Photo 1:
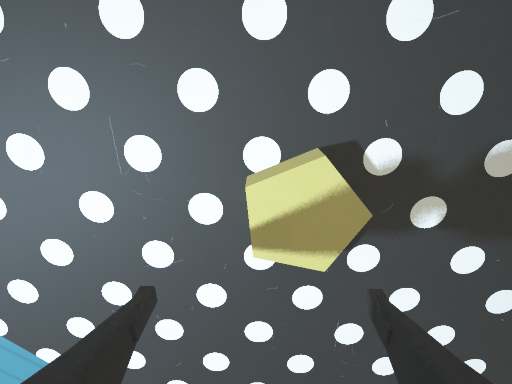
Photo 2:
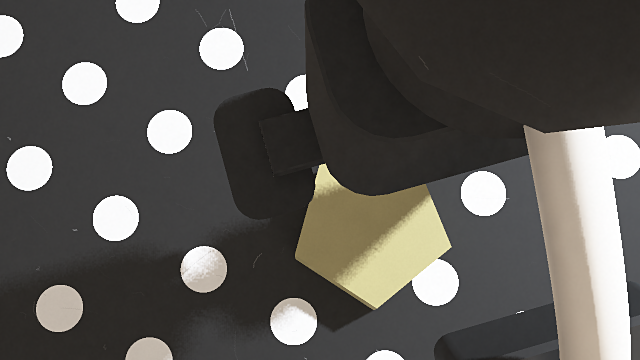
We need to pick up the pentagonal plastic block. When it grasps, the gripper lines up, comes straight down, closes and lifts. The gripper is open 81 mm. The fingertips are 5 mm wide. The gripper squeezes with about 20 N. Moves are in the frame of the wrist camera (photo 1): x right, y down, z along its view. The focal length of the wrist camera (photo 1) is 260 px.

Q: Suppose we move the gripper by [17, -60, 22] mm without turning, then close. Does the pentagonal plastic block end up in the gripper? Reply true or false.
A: false

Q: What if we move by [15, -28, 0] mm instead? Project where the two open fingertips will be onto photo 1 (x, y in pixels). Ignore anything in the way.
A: [194, 223] and [402, 225]

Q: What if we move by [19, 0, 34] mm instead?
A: [218, 268] and [374, 269]
